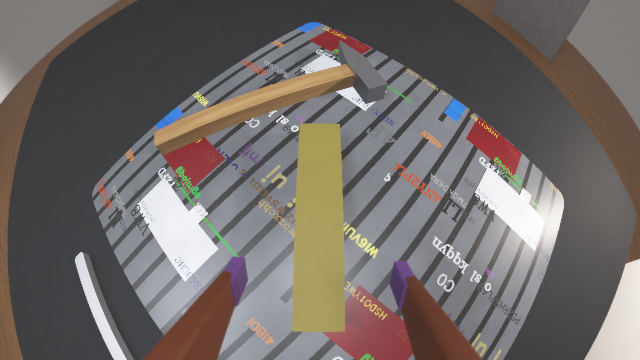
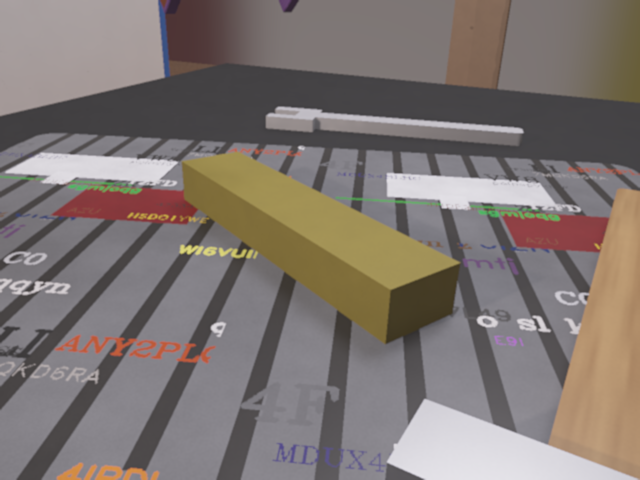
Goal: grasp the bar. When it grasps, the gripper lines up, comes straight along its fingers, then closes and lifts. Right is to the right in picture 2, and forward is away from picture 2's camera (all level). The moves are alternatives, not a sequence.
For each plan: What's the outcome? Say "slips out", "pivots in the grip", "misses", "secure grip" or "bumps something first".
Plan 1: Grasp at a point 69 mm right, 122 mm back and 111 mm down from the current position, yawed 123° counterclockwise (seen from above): slips out
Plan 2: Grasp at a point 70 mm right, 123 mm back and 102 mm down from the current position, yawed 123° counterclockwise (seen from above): slips out
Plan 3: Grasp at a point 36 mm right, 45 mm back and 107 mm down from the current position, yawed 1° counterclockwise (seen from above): secure grip
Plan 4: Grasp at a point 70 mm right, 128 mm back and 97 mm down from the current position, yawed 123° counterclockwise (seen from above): slips out
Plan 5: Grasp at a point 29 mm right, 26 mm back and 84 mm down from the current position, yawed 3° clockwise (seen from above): misses
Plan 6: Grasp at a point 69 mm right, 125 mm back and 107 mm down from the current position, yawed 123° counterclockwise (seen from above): slips out
